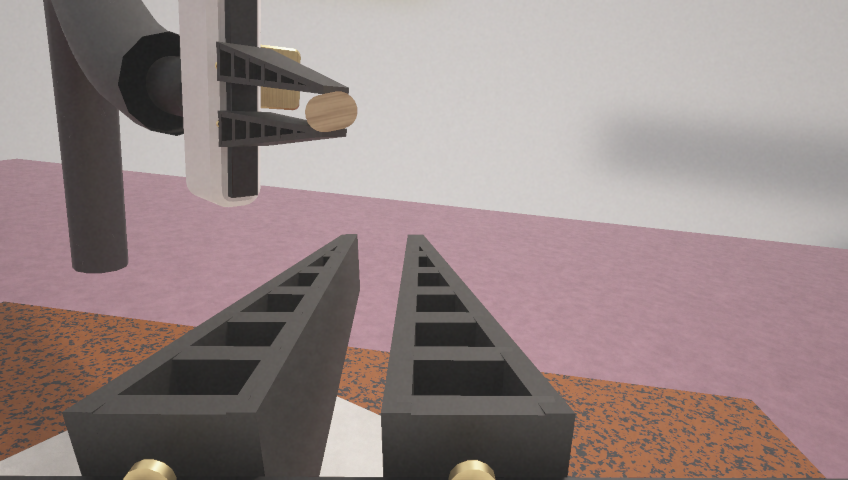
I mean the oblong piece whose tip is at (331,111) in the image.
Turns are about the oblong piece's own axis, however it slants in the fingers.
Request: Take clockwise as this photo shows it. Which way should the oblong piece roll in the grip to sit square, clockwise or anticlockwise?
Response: Clockwise
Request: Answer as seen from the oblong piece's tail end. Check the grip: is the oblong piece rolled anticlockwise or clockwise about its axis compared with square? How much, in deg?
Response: 16 degrees clockwise
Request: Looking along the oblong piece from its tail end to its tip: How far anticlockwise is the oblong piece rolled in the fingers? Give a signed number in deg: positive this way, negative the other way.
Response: -16
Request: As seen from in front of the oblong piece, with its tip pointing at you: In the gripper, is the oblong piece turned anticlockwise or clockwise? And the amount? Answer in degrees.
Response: 16 degrees anticlockwise
